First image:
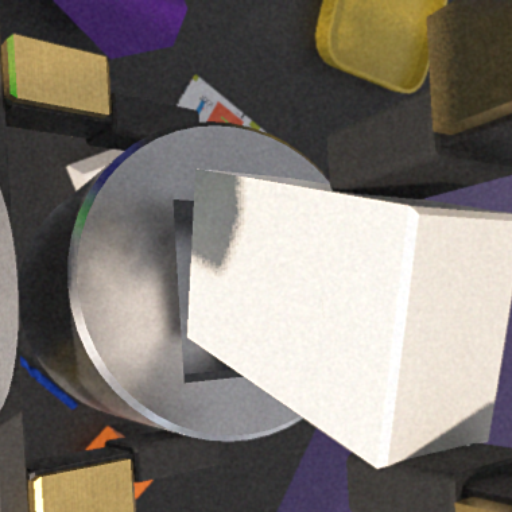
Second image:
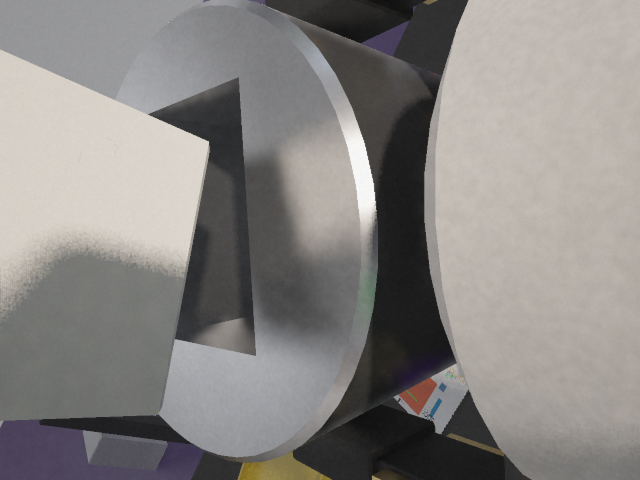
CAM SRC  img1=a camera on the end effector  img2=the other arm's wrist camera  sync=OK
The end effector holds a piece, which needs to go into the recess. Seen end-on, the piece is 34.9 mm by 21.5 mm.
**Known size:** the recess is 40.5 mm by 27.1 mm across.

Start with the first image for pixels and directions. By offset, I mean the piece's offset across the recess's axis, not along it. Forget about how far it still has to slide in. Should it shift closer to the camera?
No
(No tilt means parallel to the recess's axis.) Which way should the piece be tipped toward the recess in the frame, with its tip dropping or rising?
dropping
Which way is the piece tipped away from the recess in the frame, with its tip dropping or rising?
rising
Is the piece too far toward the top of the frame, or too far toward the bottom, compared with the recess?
Too far toward the top
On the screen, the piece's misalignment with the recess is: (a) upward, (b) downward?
(a) upward
